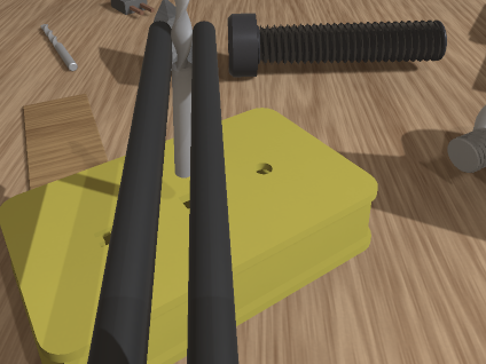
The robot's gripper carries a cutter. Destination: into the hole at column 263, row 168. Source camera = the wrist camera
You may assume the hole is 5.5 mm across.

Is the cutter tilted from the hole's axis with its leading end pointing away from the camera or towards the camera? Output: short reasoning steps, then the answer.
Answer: If it were straight, the cutter would be seen about 52° from end-on
It's seen about 47° from end-on
Its tail end leans 52 - 47 = 5° towards the camera, so its leading end points away from the camera
=> Away
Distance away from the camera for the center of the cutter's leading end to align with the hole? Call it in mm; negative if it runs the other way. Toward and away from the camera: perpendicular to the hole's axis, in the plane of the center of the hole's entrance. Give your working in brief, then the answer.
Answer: Leading end at (184, 172), hole at (263, 168)
Gap along the axis ≈ 13.0 mm
Pushed straight in, it lands at (186, 212)
Its miss has a component of 42.7 px towards the camera
Scale that way ≈ 2.35 px/mm
Offset = 42.7 / 2.35 = 18.2 mm
=> 18.2
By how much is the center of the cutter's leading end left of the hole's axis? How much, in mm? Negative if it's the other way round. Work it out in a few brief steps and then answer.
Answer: Leading end at (184, 172), hole at (263, 168)
Gap along the axis ≈ 13.0 mm
Pushed straight in, it lands at (186, 212)
Its miss has a component of 77.2 px left
Scale that way ≈ 3.56 px/mm
Offset = 77.2 / 3.56 = 21.7 mm
=> 21.7
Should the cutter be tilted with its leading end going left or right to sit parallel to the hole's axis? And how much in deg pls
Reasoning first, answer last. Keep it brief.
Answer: Leading end at (184, 172)
30 mm back along its center line: (182, 73)
If it were straight, that would be at (176, 67)
The difference has a component of 6.4 px right
At about 4.39 px/mm, that's 6.4 / 4.39 = 1.5 mm
Its tail end leans asin(1.5 / 30) = 3° that way, so its leading end points left
=> 3° right
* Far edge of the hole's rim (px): (262, 162)
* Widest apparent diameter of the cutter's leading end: 15 px
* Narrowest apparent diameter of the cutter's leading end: 10 px
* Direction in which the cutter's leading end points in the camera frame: [0.00, 0.86, 0.50]
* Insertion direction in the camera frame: [0.05, 0.91, 0.42]
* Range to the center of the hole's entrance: 15.3 cm
